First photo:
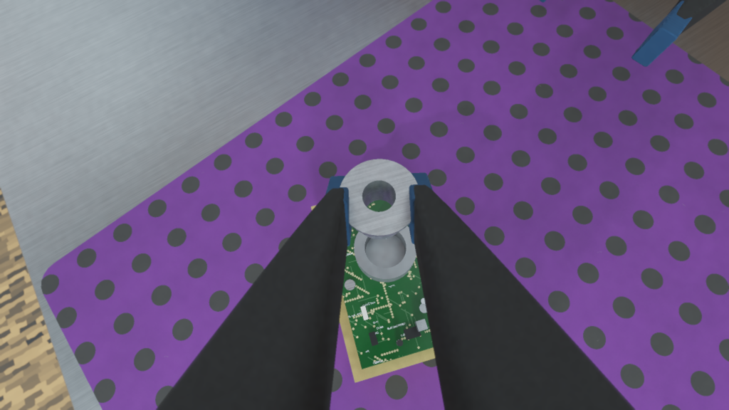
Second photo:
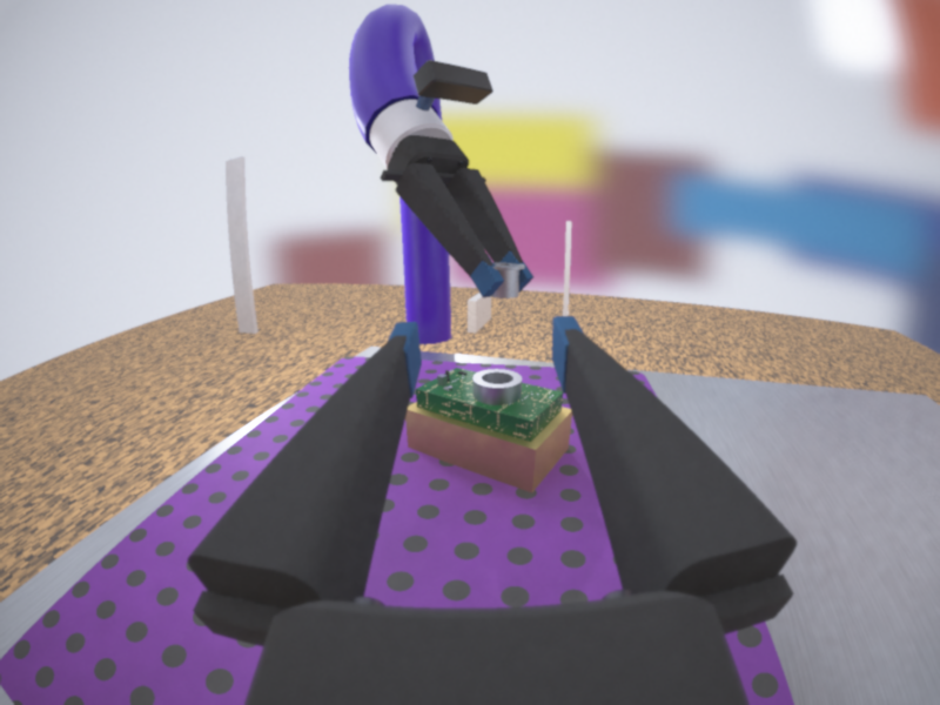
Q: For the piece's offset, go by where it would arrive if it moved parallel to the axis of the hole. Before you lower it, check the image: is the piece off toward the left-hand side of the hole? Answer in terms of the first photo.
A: Yes
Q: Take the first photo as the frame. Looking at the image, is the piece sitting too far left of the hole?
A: Yes
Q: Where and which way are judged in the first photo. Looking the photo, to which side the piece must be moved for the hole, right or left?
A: Right
